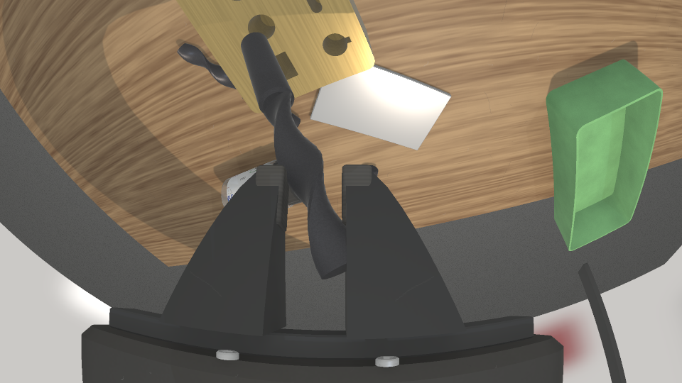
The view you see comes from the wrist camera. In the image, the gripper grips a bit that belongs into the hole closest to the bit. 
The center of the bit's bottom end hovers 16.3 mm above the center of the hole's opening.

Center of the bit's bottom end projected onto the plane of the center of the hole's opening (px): (261, 33)
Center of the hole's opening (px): (261, 27)
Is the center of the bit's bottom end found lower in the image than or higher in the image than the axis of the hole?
Lower
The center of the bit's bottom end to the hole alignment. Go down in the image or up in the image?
Up
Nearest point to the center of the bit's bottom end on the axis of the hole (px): (253, 36)
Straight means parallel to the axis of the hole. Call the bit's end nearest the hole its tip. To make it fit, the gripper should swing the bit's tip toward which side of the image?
Right
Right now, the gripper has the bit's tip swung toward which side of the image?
Left
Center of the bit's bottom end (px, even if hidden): (253, 43)
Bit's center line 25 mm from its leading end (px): (263, 68)
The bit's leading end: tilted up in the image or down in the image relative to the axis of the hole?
Up
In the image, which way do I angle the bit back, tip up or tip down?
Tip down
